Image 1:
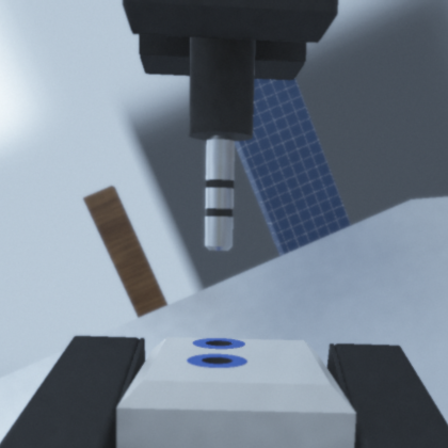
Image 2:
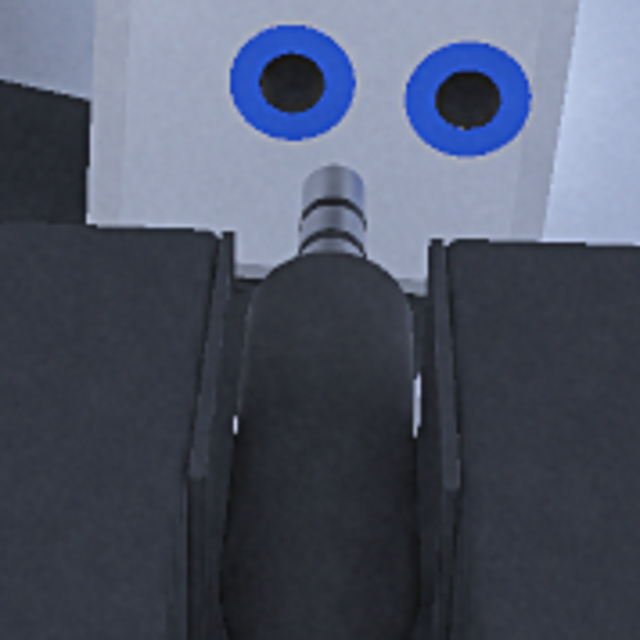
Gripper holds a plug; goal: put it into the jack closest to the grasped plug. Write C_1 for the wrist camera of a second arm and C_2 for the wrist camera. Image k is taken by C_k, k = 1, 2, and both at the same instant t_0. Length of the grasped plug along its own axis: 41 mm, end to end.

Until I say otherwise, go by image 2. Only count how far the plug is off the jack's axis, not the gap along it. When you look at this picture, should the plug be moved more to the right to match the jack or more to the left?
left
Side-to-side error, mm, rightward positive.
3 mm
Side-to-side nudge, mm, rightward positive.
-3 mm
